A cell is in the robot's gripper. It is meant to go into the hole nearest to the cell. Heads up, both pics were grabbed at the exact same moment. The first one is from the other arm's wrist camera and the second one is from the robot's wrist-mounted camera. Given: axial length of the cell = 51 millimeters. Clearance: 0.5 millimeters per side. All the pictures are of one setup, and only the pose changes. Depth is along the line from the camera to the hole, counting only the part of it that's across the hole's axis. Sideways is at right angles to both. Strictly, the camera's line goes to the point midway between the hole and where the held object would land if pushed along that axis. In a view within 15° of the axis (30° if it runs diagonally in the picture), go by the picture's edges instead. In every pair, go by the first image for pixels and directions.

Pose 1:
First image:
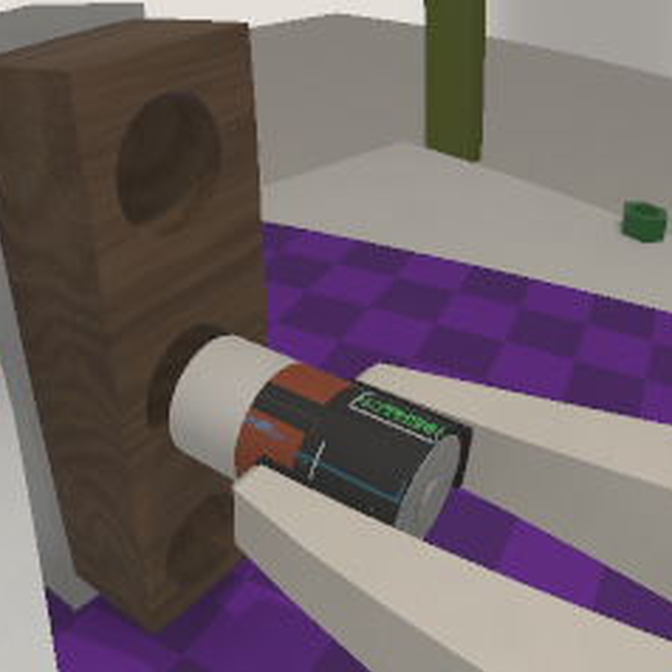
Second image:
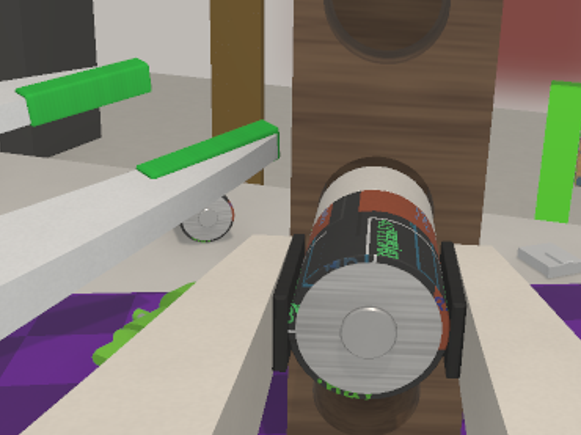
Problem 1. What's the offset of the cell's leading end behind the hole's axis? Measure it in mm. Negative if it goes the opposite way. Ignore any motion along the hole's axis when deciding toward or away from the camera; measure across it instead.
0
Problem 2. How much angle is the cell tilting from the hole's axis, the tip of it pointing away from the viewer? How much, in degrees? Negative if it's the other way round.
0
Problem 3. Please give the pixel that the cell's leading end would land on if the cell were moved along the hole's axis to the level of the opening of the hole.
[192, 385]

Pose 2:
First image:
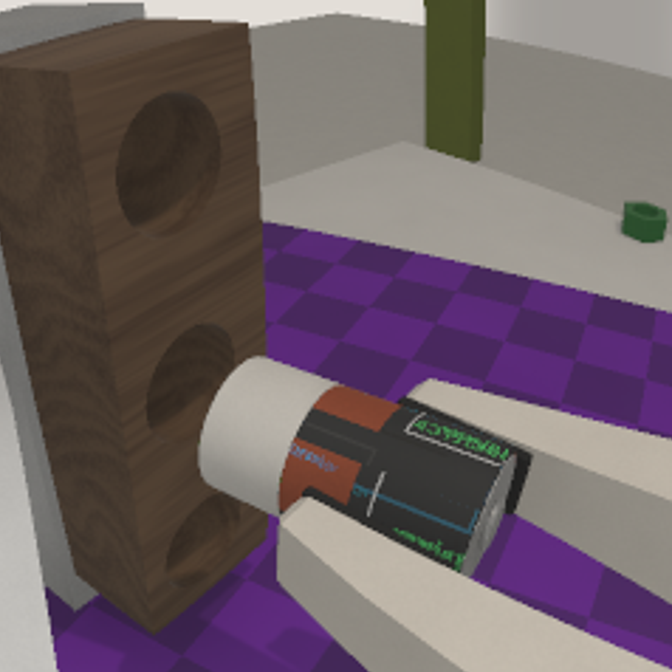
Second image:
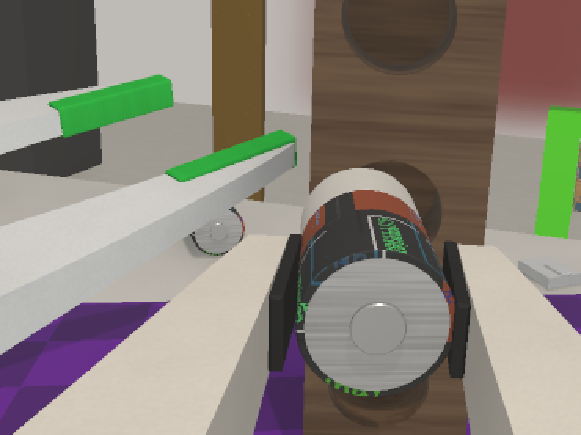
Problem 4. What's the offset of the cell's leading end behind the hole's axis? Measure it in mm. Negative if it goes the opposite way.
-7
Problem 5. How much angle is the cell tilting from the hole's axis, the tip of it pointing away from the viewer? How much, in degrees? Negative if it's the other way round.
-4
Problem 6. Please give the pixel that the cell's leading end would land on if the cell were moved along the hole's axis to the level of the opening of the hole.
[169, 387]
